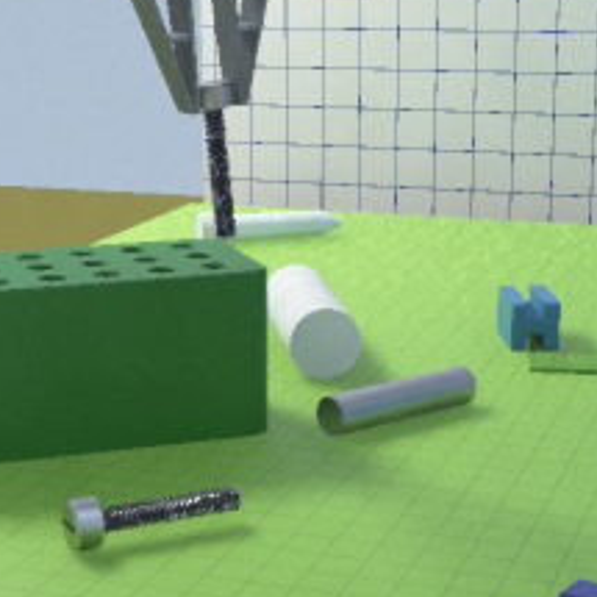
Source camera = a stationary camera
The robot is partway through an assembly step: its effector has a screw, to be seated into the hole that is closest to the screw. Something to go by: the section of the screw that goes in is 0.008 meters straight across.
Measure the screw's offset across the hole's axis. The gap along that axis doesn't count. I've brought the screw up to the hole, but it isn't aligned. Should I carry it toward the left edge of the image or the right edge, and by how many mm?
The left edge, 4.1 mm

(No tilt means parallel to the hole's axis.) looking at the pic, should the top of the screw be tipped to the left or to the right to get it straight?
right

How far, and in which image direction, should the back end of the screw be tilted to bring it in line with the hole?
5° to the right

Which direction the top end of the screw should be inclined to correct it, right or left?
It should be inclined to the right.
